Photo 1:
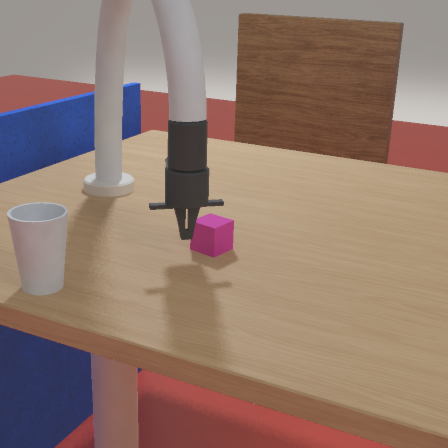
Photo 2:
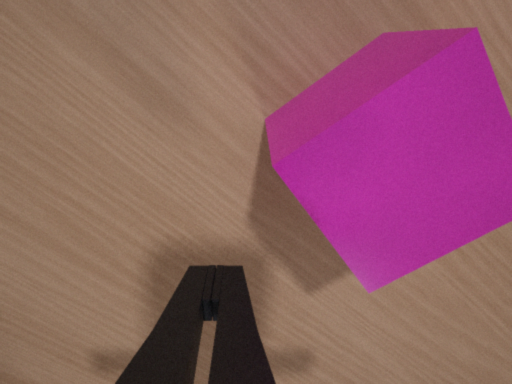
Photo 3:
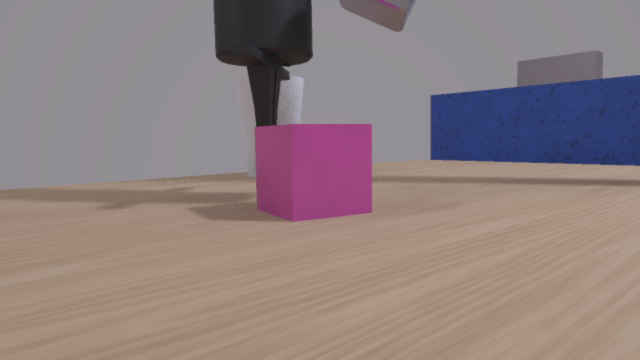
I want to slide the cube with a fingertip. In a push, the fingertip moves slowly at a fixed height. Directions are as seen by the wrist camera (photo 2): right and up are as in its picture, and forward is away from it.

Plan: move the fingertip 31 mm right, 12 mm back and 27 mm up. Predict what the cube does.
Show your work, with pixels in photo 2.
The push goes from (216, 274) to (333, 181).
In photo 2, it goes mostly right.
The center of mass is at (376, 153). Projected to the push's height, it's at (392, 167).
The push's line passes above the center of mass.
Pushing right, above the center of mass, turns it clockwise.
Answer: It slides, and turns clockwise by about 10° (seen from above).
